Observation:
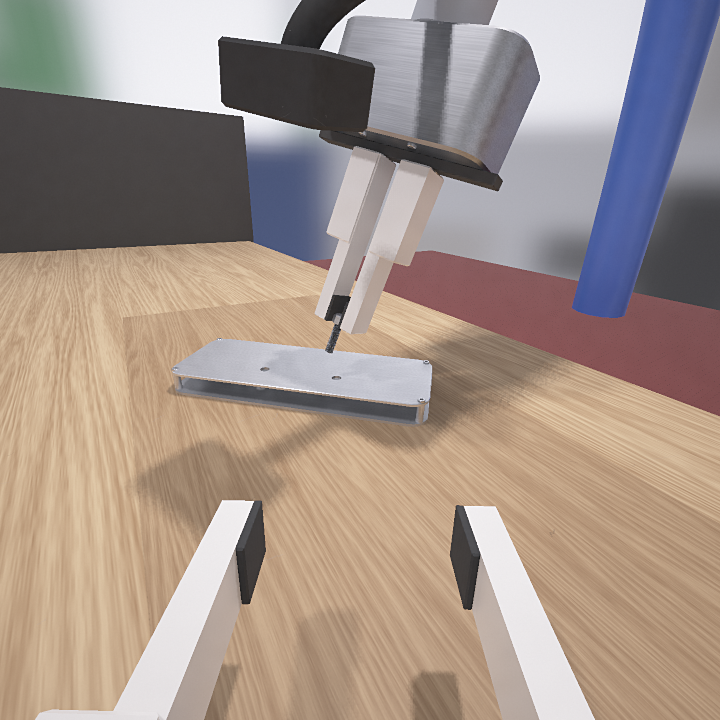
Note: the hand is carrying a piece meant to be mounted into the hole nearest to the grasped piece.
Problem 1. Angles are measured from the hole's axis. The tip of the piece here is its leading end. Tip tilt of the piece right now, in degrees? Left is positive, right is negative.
+19°
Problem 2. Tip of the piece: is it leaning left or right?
Left.
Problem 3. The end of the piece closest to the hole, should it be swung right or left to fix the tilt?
It should be swung right.
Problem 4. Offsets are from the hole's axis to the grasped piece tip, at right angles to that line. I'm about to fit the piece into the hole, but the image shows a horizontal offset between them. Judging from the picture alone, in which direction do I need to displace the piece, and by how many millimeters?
Right, 5.5 mm.
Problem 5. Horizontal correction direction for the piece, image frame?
right
